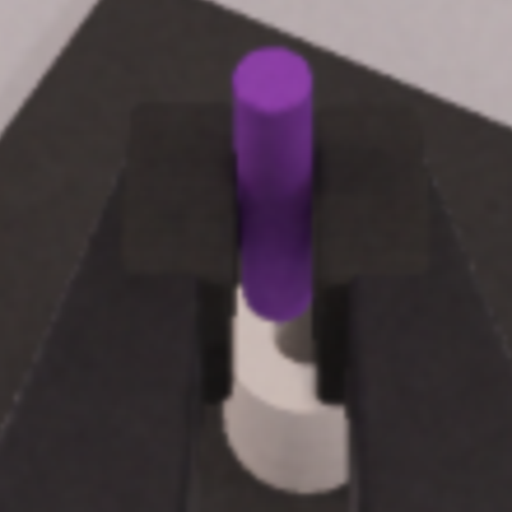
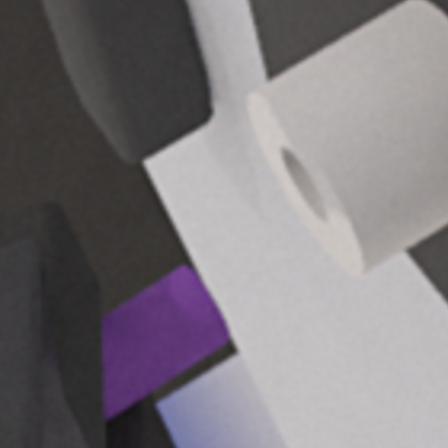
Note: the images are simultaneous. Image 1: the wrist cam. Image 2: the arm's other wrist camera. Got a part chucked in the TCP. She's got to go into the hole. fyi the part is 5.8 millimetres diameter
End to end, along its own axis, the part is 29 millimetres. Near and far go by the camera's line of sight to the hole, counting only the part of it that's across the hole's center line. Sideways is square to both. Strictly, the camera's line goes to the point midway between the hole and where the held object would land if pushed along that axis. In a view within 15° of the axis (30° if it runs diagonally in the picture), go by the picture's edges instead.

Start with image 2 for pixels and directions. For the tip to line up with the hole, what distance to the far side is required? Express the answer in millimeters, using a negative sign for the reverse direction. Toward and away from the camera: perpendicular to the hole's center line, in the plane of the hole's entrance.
0.7

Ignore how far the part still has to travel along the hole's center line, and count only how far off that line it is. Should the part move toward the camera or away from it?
away

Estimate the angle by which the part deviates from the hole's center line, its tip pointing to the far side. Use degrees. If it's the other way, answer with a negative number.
0.4

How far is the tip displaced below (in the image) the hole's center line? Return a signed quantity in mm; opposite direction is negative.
3.4

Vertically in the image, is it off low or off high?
Low
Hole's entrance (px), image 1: (306, 332)
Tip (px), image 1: (277, 291)
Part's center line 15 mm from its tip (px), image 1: (274, 189)
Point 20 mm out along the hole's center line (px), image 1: (309, 198)
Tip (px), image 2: (208, 301)
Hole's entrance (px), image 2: (304, 184)
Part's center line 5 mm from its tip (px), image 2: (148, 340)
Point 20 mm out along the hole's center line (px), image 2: (60, 331)
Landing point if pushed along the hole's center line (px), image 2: (331, 226)
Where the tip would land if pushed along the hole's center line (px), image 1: (276, 357)
